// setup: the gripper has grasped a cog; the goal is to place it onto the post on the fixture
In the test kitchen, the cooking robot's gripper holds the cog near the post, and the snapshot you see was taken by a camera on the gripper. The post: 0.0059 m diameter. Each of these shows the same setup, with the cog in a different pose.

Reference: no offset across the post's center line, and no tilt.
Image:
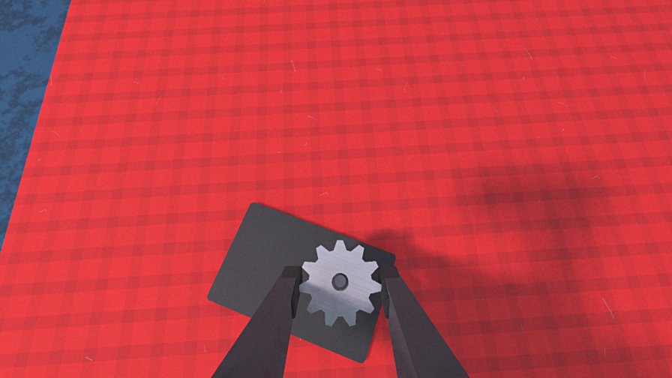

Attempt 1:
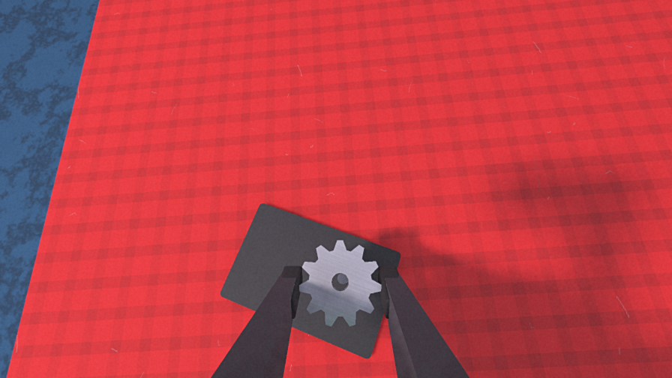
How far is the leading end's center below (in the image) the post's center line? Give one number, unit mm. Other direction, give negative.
1
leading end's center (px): (340, 281)
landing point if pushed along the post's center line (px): (341, 280)
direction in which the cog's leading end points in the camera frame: [0.00, 0.30, 0.95]

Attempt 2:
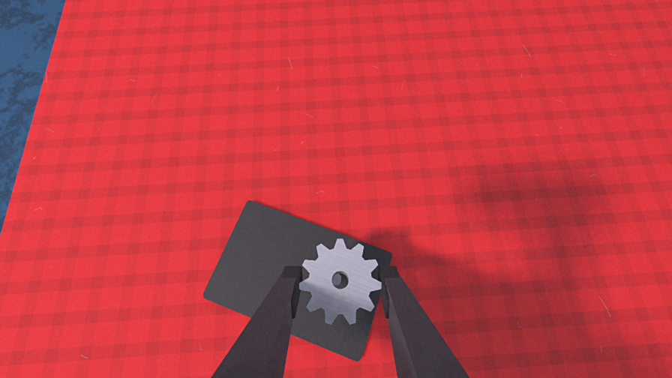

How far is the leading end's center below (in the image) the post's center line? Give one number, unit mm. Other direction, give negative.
1
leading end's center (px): (340, 281)
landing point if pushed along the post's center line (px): (340, 281)
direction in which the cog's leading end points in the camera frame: [0.00, 0.38, 0.93]

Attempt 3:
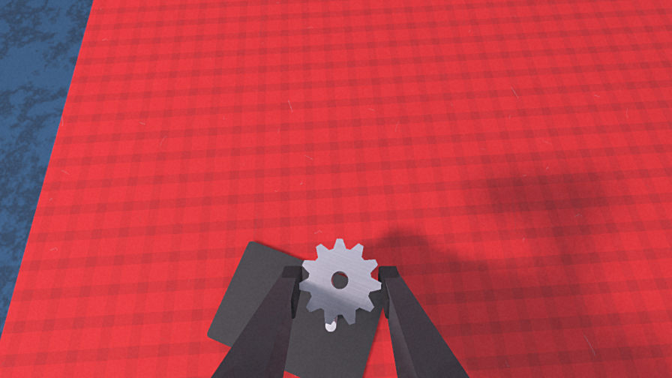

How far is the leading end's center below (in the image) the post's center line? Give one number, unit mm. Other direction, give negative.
-23
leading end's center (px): (340, 281)
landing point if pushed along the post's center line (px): (341, 281)
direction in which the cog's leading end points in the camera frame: [0.04, 0.37, 0.93]

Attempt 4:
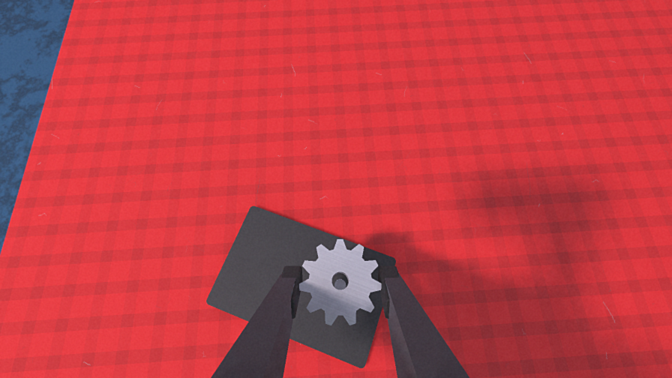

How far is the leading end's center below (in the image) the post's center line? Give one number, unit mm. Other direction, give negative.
-2
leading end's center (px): (340, 281)
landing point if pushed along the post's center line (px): (340, 281)
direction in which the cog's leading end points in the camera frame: [-0.01, 0.35, 0.94]

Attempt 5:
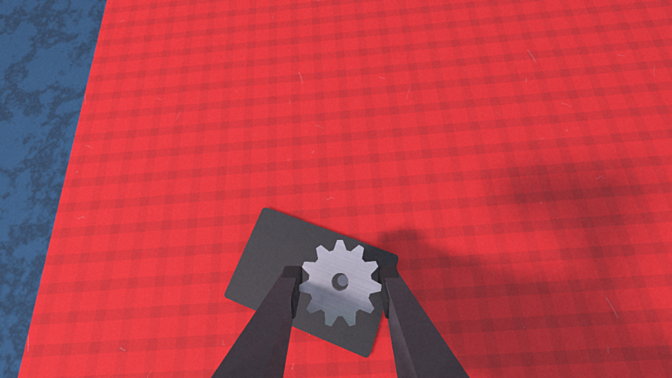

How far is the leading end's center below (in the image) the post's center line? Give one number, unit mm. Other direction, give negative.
0
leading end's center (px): (340, 281)
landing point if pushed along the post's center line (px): (342, 280)
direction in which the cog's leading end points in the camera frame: [0.01, 0.31, 0.95]

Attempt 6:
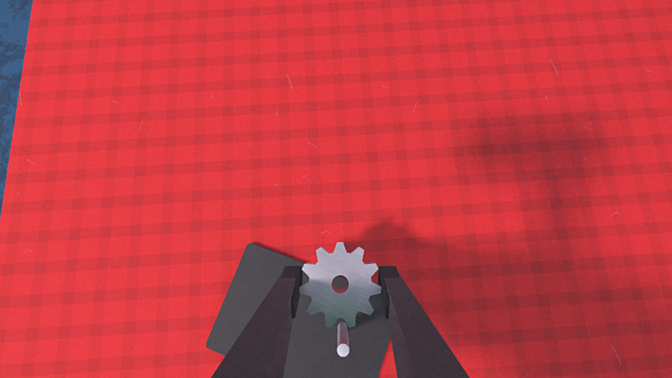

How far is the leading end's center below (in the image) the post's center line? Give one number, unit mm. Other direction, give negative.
-33
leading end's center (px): (340, 281)
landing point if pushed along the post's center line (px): (340, 280)
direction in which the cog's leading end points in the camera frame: [0.00, 0.21, 0.98]

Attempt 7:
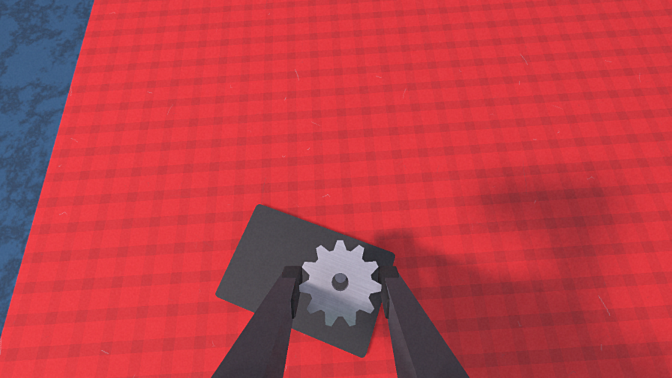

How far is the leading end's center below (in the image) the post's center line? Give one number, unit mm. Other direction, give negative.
2
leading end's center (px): (340, 281)
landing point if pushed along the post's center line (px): (340, 281)
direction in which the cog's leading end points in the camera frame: [0.00, 0.30, 0.95]
